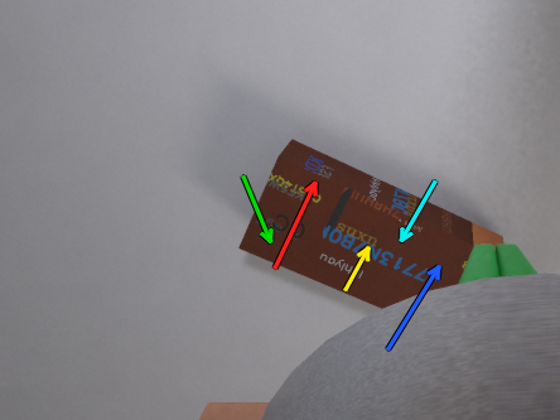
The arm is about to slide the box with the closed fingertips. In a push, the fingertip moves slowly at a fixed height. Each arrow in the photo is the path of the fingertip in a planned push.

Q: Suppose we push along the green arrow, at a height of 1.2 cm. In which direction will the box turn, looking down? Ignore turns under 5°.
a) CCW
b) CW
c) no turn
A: a
